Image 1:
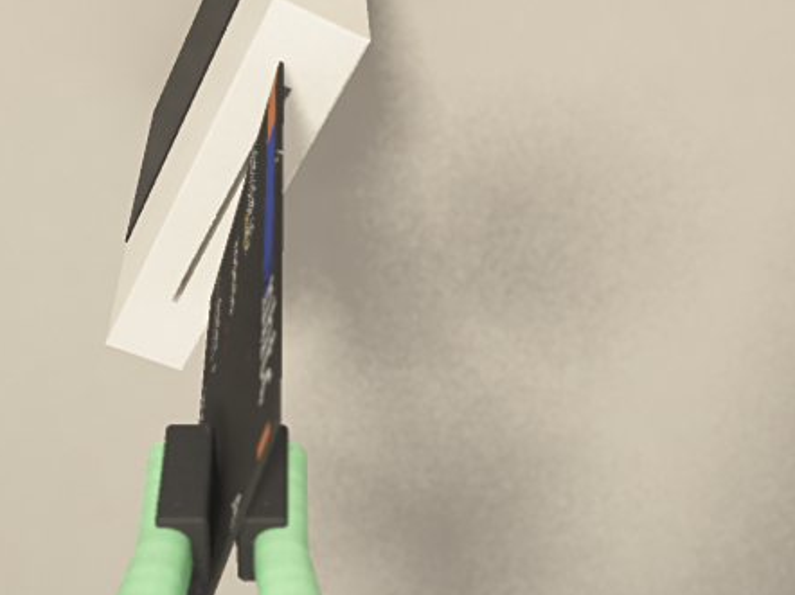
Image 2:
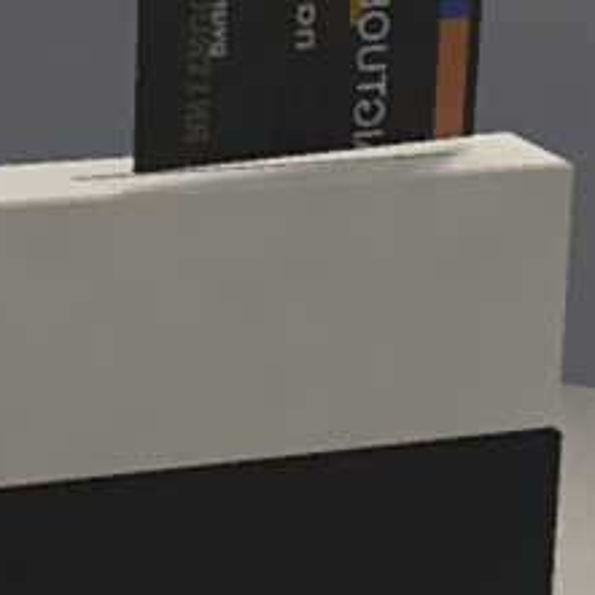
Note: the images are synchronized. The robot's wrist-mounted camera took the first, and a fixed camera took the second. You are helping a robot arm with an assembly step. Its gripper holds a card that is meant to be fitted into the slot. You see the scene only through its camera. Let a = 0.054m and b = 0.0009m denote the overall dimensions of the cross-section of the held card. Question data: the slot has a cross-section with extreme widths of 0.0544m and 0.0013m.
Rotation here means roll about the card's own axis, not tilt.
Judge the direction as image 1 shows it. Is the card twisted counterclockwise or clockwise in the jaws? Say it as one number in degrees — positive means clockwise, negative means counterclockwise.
+15
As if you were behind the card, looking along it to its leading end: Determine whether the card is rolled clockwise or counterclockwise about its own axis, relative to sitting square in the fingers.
Clockwise
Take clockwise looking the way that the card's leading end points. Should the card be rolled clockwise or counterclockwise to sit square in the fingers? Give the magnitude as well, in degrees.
Counterclockwise, 15°
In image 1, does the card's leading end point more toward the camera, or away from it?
Away
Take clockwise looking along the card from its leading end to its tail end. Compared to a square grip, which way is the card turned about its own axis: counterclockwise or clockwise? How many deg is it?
Counterclockwise, 15°
